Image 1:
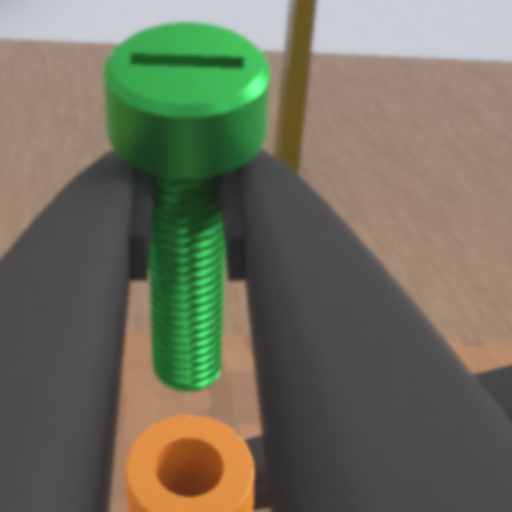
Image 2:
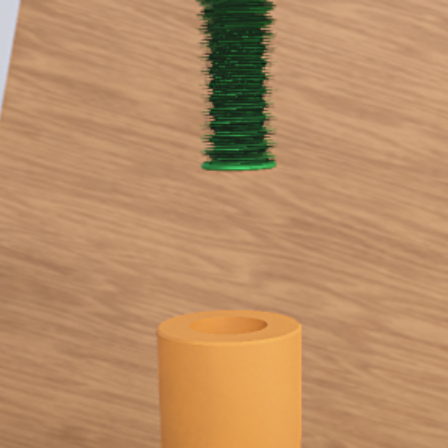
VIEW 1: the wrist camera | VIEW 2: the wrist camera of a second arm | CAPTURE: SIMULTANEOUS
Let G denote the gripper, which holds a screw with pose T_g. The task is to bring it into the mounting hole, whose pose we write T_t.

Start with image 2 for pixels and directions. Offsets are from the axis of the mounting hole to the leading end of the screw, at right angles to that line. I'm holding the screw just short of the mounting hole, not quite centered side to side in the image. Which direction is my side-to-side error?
Rightward.
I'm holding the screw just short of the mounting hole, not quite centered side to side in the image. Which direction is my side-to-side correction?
Leftward.
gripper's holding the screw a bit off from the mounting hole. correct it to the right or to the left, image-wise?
to the left
